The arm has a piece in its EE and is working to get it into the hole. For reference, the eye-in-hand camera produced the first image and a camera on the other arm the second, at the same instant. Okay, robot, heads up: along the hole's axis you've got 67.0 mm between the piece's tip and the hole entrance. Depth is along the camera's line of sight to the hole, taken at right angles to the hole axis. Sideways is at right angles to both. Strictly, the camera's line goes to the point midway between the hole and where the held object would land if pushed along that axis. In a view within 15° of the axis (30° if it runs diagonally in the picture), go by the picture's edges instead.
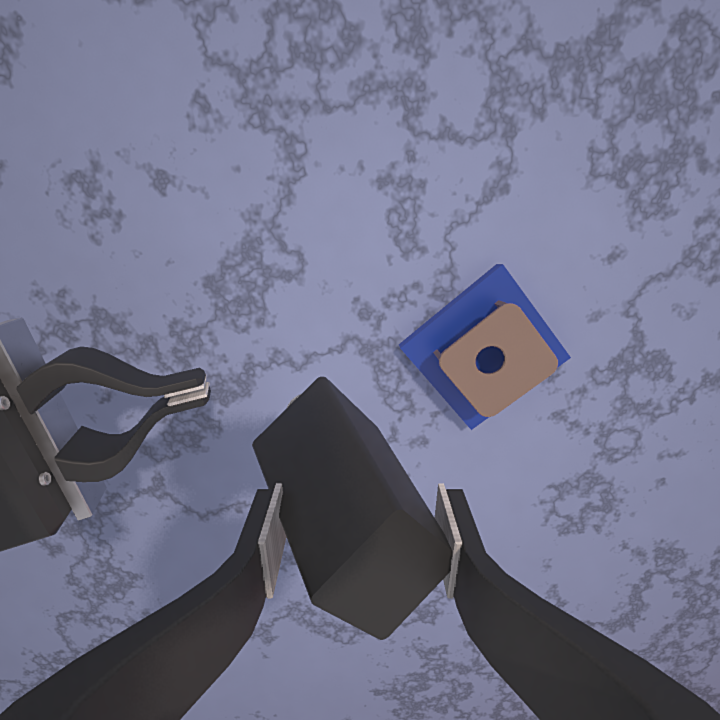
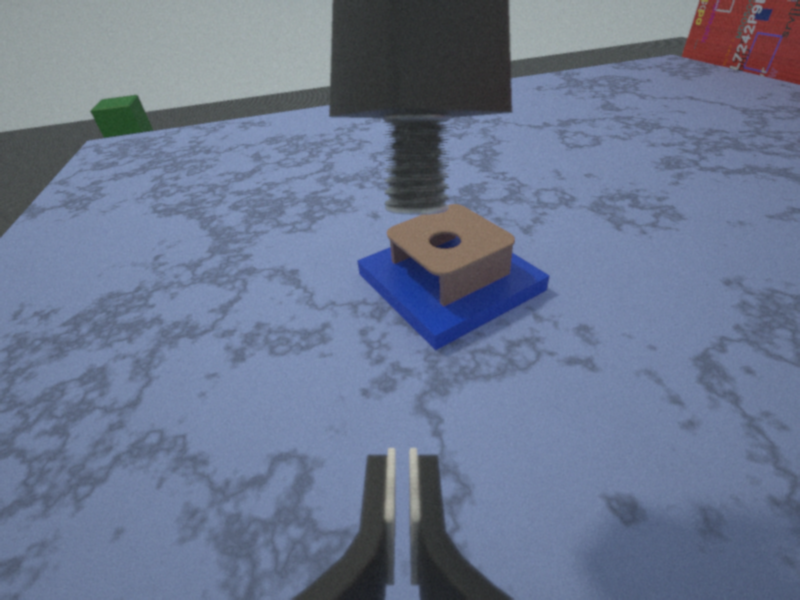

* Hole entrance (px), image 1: (490, 360)
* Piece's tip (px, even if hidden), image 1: (306, 411)
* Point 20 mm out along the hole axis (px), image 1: (504, 372)
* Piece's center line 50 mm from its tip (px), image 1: (347, 492)
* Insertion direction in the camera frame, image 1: [0.00, -0.29, 0.96]
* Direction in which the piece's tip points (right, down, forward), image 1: [-0.34, -0.28, 0.90]
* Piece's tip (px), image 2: (416, 210)
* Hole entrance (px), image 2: (445, 239)
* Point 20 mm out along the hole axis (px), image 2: (445, 203)
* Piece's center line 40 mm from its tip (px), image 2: (417, 16)
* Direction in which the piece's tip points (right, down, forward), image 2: [0.01, 0.94, 0.35]
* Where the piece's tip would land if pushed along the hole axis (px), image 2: (425, 385)
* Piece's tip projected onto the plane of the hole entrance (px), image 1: (323, 359)

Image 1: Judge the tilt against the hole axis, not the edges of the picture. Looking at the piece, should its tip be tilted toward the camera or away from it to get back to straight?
away

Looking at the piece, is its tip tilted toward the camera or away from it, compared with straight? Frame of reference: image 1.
toward

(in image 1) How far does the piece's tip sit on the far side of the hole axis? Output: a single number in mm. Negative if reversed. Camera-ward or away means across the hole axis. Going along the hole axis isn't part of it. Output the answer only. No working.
-39.4

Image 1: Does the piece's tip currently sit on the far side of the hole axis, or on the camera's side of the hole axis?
Camera's side

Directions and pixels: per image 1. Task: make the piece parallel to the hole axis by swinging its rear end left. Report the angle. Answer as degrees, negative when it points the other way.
18.0

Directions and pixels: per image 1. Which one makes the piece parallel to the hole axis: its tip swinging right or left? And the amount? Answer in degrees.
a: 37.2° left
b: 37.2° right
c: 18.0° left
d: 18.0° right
d

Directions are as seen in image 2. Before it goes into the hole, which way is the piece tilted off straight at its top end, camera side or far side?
Far side

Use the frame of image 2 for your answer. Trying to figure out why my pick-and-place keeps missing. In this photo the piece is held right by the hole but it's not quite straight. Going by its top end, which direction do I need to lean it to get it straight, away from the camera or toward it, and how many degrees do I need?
Toward the camera, 19.9°

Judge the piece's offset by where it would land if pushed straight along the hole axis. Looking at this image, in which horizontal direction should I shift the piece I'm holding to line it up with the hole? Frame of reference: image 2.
To the right.

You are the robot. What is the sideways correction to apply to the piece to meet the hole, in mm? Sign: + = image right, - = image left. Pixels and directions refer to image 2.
+9.2 mm
